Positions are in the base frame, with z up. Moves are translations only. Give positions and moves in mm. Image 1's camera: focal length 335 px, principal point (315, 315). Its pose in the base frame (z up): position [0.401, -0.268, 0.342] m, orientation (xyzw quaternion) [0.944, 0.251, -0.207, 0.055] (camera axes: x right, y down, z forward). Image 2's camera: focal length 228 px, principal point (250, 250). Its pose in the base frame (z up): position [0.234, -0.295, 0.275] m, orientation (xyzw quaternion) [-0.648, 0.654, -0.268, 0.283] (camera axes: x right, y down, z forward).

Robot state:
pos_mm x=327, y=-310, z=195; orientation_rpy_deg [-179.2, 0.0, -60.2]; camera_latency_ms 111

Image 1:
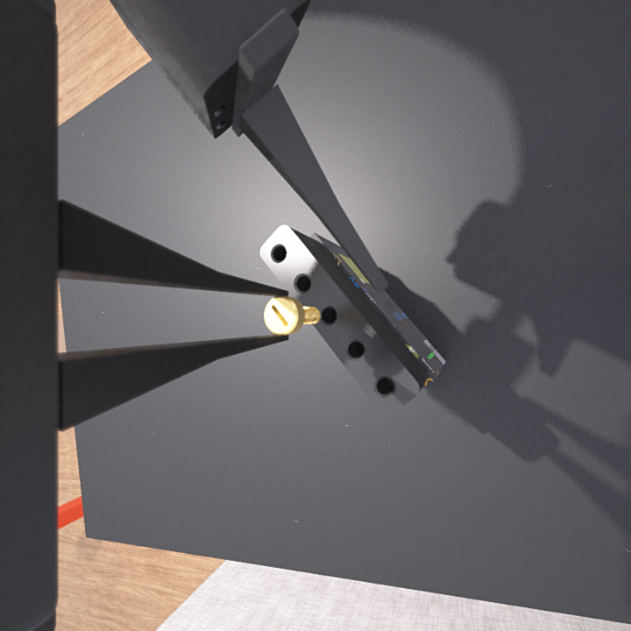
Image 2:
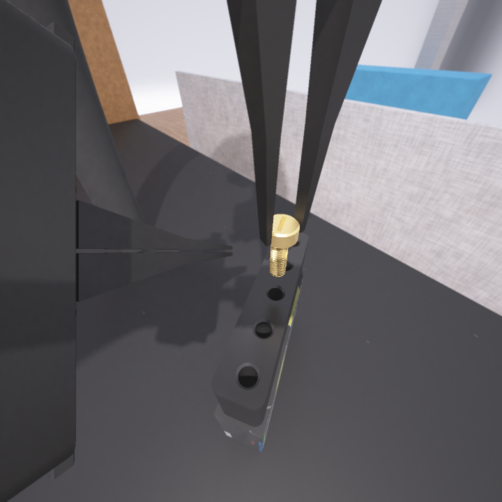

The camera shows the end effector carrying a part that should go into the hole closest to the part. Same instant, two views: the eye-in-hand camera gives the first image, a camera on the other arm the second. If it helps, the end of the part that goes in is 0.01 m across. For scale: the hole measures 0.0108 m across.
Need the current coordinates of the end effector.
x=327, y=-310, z=195
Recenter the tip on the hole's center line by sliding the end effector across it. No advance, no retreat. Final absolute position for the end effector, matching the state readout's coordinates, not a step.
x=327, y=-310, z=195
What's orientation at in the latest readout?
[-179.2, 0.0, -60.2]
